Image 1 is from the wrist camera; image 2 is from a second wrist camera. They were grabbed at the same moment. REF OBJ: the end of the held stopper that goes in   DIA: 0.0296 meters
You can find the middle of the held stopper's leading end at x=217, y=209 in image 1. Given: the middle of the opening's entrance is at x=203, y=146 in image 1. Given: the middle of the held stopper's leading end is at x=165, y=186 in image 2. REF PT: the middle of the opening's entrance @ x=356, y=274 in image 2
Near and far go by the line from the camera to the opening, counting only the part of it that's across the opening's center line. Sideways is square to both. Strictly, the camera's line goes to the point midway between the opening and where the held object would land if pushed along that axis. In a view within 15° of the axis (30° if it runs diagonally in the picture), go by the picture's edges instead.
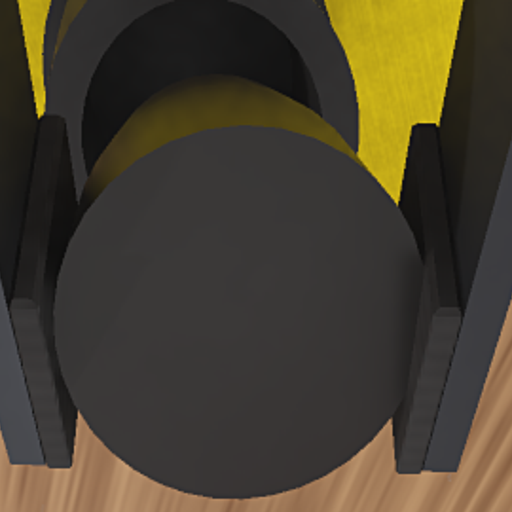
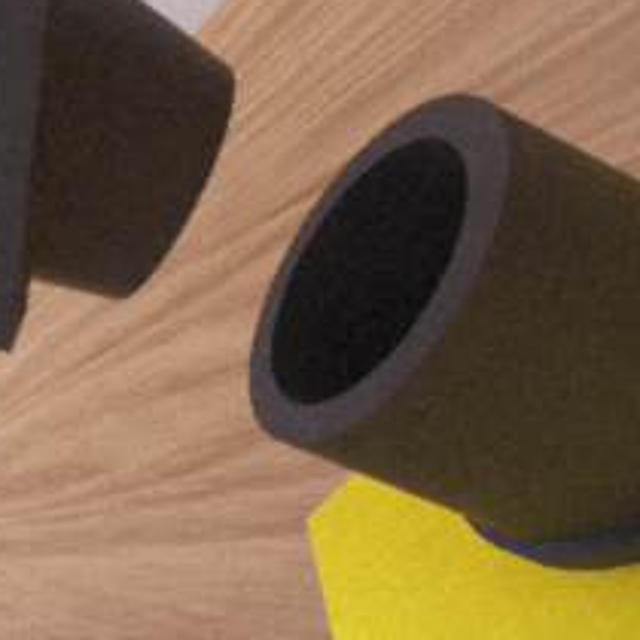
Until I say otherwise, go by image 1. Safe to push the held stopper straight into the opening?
Yes. It's lined up and straight, so push it straight in.
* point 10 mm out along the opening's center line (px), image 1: x=208, y=171
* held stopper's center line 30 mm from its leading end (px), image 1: x=240, y=329
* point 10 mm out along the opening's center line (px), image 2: x=277, y=238
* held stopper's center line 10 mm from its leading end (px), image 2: x=77, y=146
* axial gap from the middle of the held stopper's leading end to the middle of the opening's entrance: 23.7 mm
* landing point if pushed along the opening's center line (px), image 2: x=356, y=274
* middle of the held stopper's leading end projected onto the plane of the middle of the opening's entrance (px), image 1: x=204, y=145
